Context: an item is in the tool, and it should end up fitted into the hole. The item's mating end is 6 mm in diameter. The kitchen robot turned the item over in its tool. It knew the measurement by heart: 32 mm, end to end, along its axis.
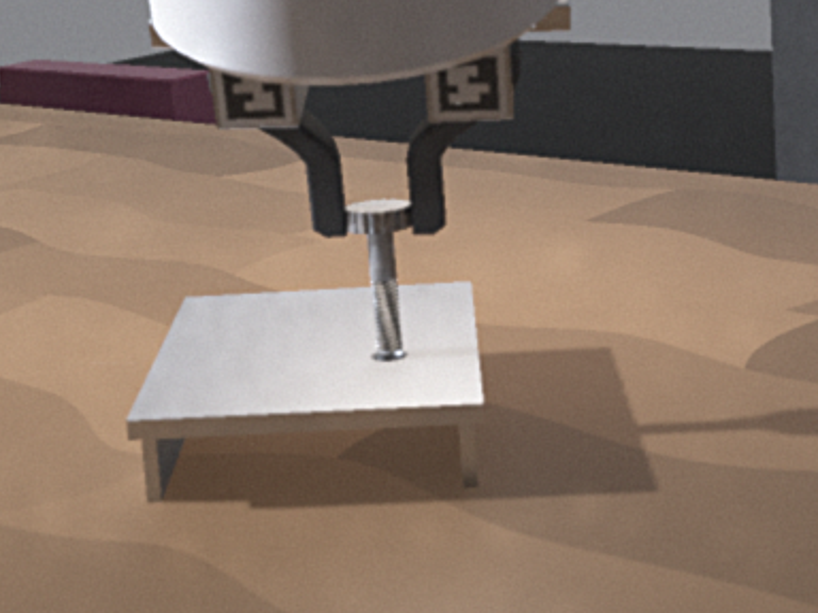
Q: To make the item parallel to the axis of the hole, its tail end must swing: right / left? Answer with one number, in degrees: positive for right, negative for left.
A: 1
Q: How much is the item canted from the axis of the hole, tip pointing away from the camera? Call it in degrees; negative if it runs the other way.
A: -3
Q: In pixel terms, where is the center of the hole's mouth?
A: (388, 355)
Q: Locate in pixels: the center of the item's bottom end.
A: (389, 350)
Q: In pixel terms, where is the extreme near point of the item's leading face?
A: (390, 353)
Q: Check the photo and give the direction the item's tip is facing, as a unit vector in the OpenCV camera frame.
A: [0.09, 0.99, 0.10]
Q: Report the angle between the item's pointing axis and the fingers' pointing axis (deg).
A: 19
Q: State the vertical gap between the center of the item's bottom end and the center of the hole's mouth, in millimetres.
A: 1
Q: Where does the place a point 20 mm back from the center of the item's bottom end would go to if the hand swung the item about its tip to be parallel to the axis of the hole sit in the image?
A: (383, 260)
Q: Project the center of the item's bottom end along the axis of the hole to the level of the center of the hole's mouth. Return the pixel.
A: (390, 355)
